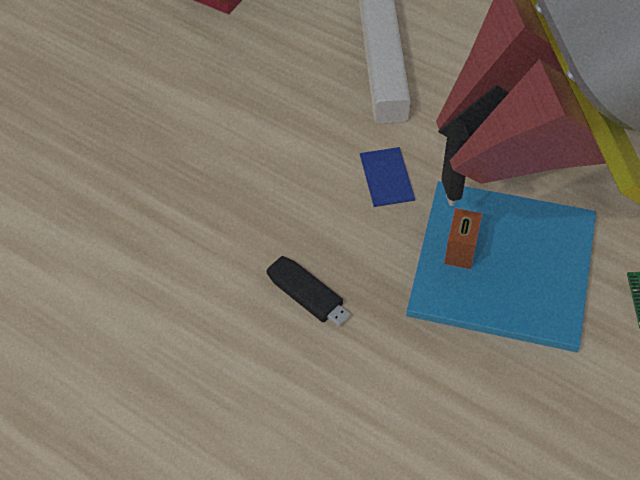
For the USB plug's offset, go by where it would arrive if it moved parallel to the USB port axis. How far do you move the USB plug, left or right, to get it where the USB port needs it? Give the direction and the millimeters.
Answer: 8.3 mm right

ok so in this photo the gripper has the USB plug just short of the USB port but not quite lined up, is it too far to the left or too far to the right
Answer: too far to the left

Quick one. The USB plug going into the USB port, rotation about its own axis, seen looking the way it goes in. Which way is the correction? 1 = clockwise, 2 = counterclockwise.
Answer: 1

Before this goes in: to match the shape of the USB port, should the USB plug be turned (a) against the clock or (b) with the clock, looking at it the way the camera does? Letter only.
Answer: b
